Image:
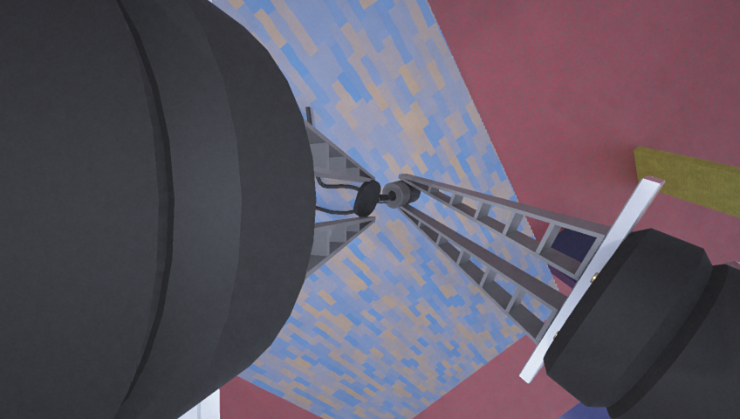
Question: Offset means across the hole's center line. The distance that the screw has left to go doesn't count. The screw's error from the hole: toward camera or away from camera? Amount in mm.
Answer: Toward camera, 3.6 mm.

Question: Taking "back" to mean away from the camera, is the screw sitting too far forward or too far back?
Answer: too far forward

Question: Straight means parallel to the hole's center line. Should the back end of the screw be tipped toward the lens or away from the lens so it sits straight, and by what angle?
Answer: Away from the lens, 5°

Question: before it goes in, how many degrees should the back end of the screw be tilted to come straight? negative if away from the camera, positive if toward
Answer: -5°

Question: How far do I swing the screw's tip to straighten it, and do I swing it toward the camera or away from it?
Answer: 5°, toward the camera

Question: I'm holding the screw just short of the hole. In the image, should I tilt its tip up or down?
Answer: Up

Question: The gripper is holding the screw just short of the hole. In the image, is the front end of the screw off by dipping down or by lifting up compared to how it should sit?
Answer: down
